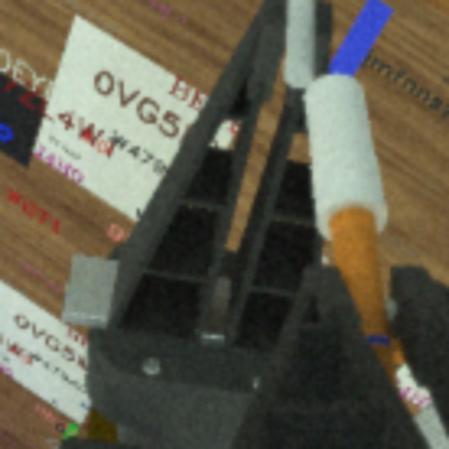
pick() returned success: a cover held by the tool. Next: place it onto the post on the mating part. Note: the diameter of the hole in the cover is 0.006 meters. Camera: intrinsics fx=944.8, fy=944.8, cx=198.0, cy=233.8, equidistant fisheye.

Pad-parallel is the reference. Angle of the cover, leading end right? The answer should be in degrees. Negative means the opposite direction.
0

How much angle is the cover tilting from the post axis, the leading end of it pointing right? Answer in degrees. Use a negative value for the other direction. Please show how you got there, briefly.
Leading end at (333, 94)
50 mm back along its center line: (364, 314)
If it were straight, that would be at (331, 311)
The difference has a component of 33.6 px right
At about 6.3 px/mm, that's 33.6 / 6.3 = 5.3 mm
Its rear end leans asin(5.3 / 50) = 6° that way, so its leading end points left
Final answer: -6

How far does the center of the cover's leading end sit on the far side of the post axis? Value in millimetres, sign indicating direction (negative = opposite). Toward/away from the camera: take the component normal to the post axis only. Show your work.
Leading end at (333, 94), post at (298, 77)
Gap along the axis ≈ 3.1 mm
Pushed straight on, it lands at (333, 83)
Its miss has a component of 5.4 px away from the camera
Scale that way ≈ 3.84 px/mm
Offset = 5.4 / 3.84 = 1.4 mm
Final answer: 1.4
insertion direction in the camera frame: [0.10, -0.78, 0.62]
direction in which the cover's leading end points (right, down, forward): [-0.01, -0.79, 0.61]
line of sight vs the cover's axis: 44 degrees
